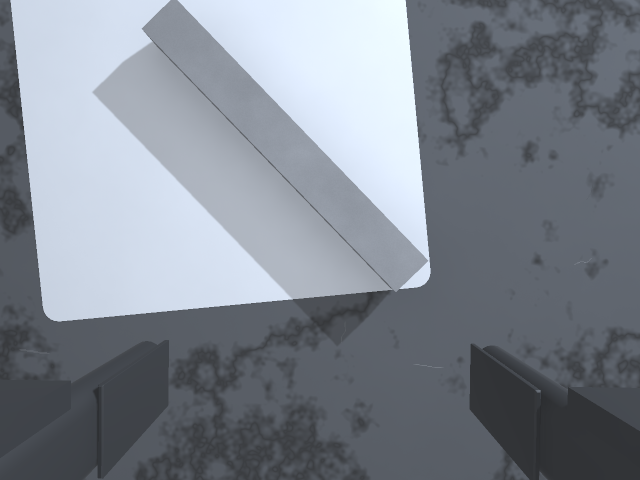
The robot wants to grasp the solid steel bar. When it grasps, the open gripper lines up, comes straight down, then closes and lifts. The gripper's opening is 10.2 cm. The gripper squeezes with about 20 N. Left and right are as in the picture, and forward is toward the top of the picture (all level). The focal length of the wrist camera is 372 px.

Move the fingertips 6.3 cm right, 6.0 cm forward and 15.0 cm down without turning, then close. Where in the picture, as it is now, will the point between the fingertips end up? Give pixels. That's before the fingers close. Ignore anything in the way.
[405, 217]

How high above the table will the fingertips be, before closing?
0.8 cm

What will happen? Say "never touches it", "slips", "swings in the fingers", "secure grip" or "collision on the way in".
collision on the way in
